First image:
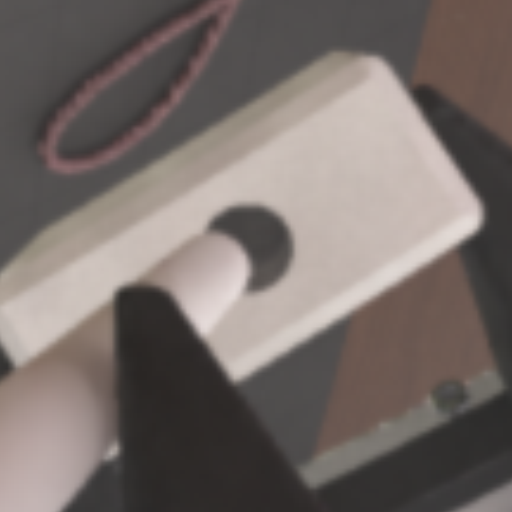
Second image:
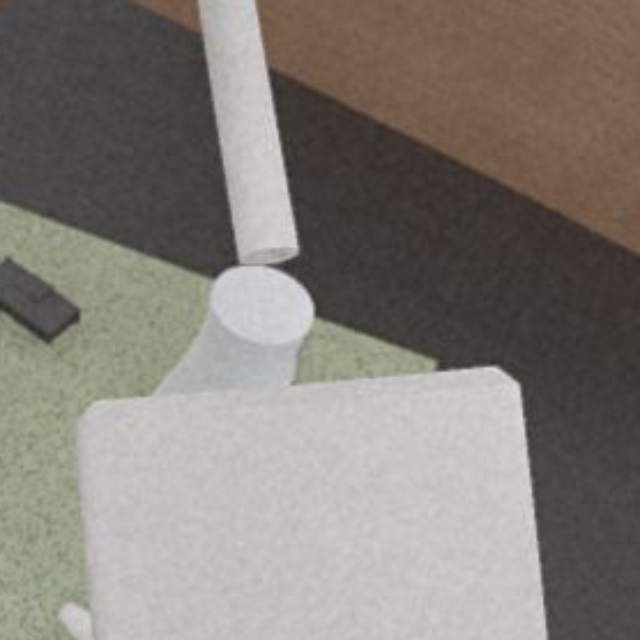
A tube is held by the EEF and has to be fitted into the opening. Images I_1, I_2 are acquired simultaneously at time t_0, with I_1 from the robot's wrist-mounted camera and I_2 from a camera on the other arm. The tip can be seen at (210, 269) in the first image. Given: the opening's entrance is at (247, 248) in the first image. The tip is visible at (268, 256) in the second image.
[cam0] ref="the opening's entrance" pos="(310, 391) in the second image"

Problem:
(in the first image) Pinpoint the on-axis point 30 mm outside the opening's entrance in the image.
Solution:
(250, 283)
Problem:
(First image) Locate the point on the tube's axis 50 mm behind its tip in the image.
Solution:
(132, 345)
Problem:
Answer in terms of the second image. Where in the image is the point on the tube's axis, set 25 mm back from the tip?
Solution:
(233, 44)
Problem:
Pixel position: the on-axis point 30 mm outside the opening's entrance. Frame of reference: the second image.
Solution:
(284, 114)
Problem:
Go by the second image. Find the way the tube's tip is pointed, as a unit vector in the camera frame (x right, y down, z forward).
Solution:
[0.18, 0.96, -0.23]
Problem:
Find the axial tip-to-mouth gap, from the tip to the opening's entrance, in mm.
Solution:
14.8 mm
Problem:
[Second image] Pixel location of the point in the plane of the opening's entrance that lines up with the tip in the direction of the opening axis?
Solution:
(281, 395)
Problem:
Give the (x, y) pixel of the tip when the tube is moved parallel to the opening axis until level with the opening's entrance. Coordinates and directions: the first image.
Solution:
(211, 253)
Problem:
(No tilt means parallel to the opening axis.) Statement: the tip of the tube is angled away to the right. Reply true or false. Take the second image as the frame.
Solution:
true
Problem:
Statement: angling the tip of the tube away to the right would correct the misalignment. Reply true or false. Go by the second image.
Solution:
false
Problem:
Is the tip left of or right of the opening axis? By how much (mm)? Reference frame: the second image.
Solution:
Left, 3.0 mm
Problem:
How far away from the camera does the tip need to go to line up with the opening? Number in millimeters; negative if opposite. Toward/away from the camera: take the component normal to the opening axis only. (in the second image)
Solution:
-1.1
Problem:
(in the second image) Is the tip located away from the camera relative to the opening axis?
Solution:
Yes
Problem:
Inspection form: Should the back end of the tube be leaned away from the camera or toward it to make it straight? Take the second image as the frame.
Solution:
The back end should be leaned 3° toward the camera.
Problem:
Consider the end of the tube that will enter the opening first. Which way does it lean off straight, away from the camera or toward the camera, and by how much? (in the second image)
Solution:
Toward the camera, 3°
